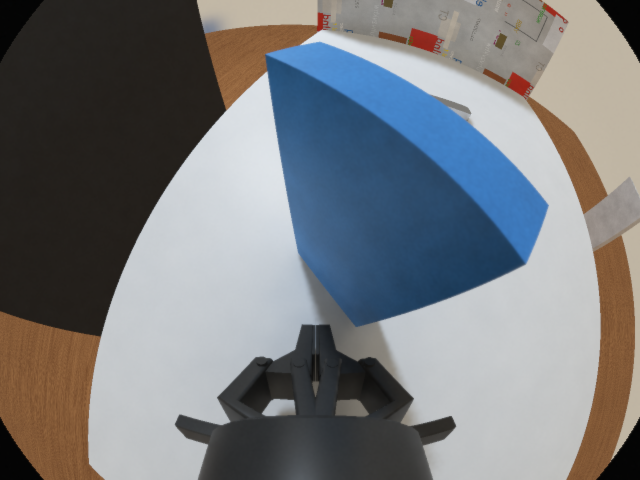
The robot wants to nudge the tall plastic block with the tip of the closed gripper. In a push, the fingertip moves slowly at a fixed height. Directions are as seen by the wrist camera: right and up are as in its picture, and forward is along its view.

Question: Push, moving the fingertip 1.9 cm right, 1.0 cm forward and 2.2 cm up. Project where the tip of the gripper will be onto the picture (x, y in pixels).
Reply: (350, 295)

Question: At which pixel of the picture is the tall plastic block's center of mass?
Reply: (348, 243)

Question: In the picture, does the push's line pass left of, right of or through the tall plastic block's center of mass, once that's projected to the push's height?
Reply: Right of it

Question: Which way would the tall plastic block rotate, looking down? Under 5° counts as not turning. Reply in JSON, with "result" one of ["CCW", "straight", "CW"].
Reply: {"result": "CCW"}

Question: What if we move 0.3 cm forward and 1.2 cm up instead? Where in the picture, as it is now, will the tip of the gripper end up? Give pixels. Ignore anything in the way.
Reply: (315, 316)

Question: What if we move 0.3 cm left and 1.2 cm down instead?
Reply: (310, 358)

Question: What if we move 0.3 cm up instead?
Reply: (315, 334)
